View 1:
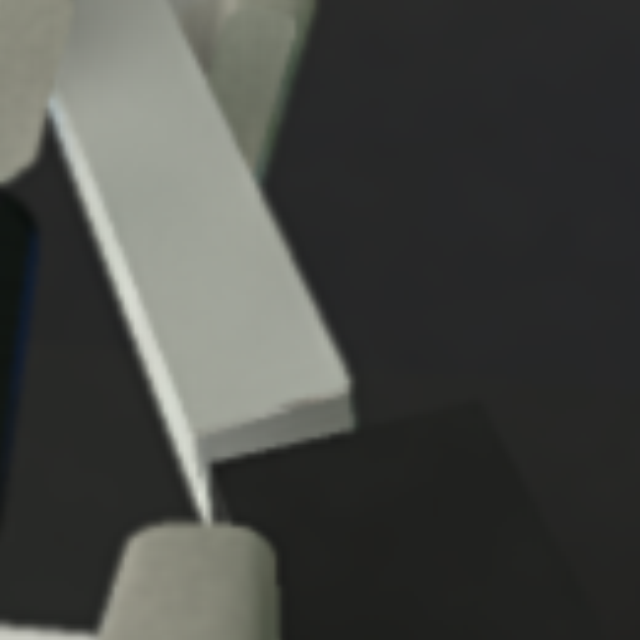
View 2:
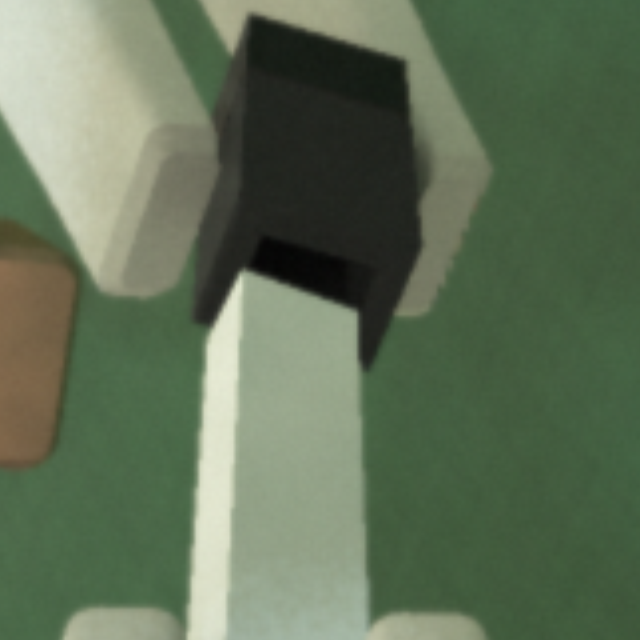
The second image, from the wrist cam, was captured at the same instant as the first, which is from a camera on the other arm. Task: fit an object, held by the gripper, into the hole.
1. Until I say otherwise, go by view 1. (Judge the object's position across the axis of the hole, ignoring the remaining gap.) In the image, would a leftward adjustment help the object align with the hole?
No
